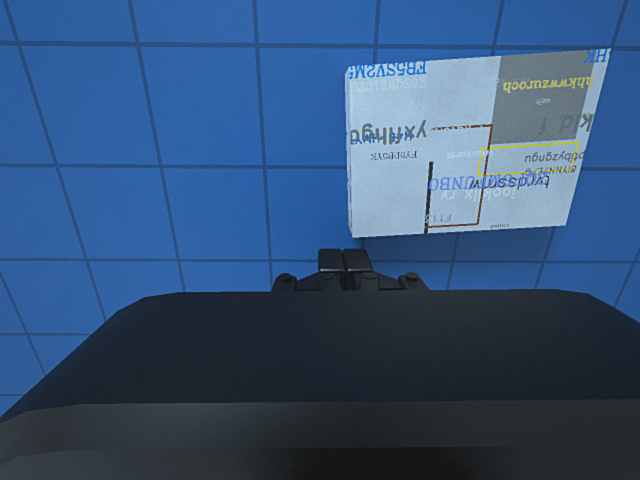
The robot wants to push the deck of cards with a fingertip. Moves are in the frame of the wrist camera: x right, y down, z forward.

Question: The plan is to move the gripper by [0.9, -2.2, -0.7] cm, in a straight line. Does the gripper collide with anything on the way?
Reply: Yes

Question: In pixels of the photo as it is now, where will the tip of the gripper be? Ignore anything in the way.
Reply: [363, 223]

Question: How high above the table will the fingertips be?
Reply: 1.2 cm
